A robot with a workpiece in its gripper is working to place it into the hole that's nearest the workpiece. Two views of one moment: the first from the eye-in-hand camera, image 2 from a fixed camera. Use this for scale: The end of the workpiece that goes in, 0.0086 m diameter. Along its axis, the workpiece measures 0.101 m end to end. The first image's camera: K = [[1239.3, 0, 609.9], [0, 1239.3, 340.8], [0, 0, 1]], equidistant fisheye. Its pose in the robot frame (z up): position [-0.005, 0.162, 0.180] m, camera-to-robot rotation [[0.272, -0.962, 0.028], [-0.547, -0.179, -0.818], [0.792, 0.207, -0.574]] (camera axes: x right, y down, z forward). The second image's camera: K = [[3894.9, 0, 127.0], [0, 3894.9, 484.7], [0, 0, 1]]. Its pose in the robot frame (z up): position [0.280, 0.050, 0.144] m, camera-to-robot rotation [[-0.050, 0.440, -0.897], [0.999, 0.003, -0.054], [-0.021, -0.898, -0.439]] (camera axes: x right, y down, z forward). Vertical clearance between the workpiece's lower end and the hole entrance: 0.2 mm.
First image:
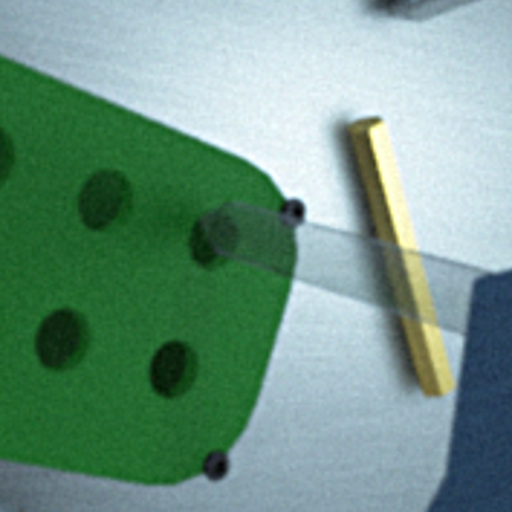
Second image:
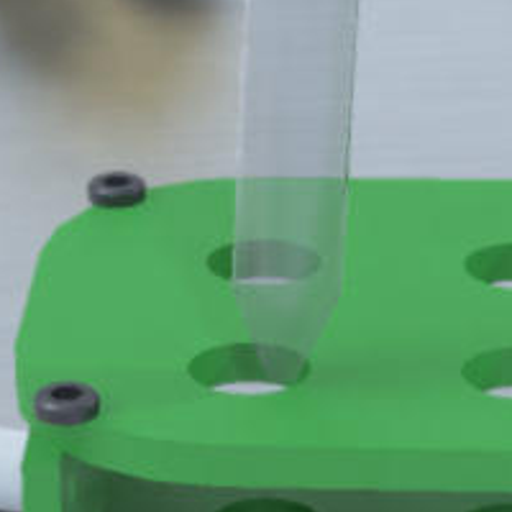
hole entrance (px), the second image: x=249, y=367
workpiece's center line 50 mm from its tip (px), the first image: x=404, y=281
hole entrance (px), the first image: x=213, y=240
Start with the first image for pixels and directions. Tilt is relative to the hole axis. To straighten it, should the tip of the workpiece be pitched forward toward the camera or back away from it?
The tip should be pitched forward toward the camera.
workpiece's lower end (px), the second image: x=281, y=378
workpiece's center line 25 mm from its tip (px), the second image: x=298, y=75
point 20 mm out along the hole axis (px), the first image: x=289, y=260
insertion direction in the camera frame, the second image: [0.02, 0.90, 0.44]
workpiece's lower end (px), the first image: x=206, y=221
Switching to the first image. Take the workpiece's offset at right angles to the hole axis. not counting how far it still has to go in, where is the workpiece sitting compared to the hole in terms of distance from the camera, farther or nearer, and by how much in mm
nearer, 2.5 mm
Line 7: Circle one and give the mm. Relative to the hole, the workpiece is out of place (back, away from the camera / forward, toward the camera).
Forward, toward the camera, 2.5 mm
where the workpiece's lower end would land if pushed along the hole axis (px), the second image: x=281, y=380
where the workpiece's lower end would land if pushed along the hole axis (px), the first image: x=205, y=221
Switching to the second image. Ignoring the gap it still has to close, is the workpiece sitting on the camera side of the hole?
Yes
